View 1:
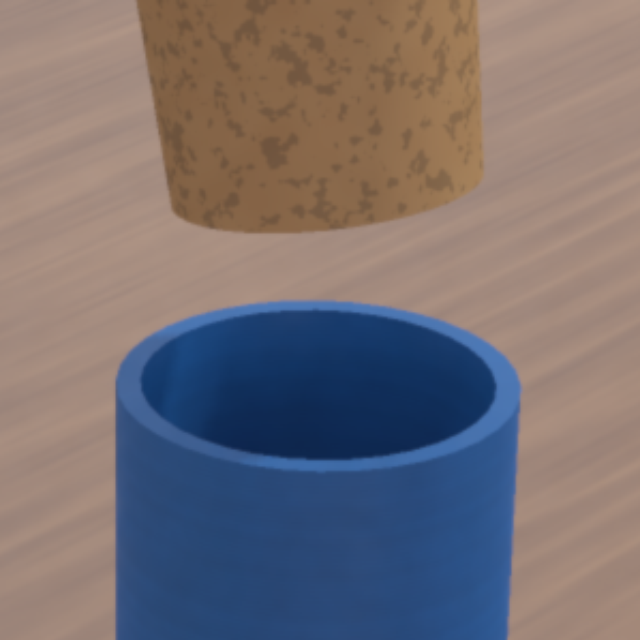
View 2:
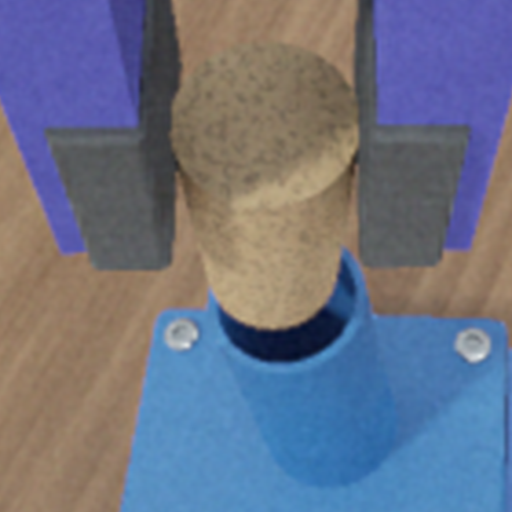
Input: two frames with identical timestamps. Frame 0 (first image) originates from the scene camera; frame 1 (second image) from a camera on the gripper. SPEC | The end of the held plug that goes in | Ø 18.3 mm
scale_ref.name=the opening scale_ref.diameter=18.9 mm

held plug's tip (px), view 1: (326, 187)
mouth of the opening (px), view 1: (318, 382)
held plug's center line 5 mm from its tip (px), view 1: (317, 94)
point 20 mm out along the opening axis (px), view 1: (327, 24)
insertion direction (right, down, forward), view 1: [0.00, 0.89, 0.47]
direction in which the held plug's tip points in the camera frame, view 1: [0.12, 0.93, 0.35]
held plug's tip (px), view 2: (272, 267)
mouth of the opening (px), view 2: (286, 298)
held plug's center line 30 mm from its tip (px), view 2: (266, 155)
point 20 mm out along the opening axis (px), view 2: (259, 223)
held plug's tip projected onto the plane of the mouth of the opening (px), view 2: (286, 305)
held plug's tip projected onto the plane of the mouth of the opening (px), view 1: (321, 374)

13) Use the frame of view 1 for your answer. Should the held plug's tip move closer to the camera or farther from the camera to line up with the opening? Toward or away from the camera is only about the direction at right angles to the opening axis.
closer

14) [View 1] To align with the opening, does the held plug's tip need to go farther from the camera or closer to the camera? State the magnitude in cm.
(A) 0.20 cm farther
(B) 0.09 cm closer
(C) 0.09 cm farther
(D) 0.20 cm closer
B

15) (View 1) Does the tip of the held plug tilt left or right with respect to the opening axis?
right

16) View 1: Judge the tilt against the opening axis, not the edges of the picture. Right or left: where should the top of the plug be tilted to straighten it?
right

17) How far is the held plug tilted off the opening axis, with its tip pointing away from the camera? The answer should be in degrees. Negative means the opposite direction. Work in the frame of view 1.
-7

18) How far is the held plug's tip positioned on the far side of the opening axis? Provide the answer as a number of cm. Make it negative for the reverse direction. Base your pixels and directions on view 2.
-0.09

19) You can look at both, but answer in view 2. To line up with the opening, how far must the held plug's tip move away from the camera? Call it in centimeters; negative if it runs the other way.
+0.09
